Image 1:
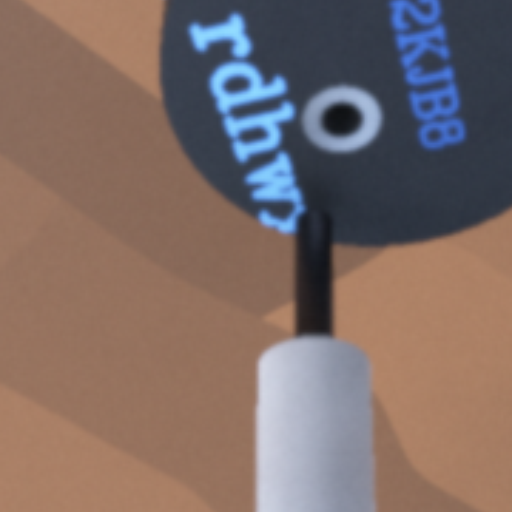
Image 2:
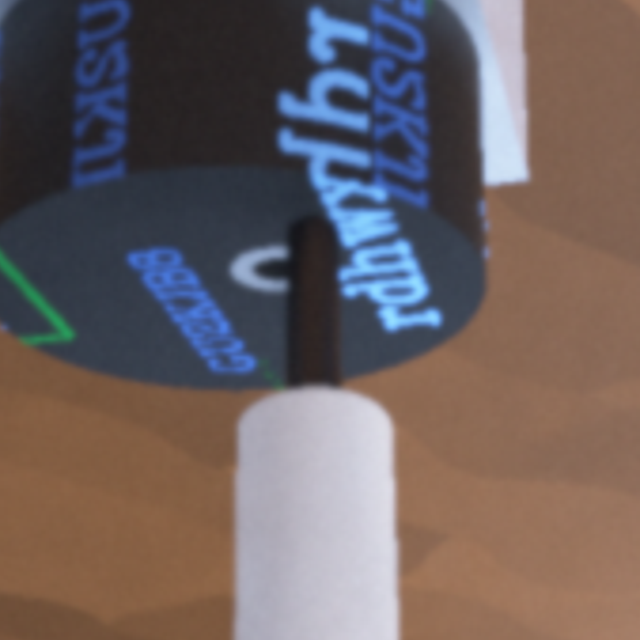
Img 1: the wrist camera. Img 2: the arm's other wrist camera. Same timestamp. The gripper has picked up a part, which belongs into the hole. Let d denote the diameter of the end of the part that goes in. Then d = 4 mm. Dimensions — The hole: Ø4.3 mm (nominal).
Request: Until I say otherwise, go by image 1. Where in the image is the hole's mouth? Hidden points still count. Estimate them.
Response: (341, 119)
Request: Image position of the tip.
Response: (313, 216)
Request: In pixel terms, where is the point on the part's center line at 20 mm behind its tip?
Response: (314, 384)
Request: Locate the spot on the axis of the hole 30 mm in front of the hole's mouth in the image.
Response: (352, 346)
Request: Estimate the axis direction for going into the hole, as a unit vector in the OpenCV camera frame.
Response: [0.01, -0.79, 0.61]
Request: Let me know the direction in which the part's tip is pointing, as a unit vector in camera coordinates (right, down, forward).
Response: [0.01, -0.90, 0.44]
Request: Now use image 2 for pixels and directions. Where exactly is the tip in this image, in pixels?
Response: (312, 226)
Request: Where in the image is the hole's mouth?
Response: (277, 269)
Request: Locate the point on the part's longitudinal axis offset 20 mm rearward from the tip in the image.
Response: (314, 455)
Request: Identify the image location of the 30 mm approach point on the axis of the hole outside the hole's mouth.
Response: (275, 626)
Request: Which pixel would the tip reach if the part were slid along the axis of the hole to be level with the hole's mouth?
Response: (312, 205)
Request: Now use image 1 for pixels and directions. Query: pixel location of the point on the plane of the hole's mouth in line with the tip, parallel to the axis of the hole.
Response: (312, 205)
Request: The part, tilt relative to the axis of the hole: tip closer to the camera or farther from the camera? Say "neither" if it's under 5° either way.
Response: closer
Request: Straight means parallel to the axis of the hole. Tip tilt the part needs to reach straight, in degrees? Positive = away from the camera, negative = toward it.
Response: +11°
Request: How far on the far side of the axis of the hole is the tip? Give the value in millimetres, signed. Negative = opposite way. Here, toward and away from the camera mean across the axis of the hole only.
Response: 10.5
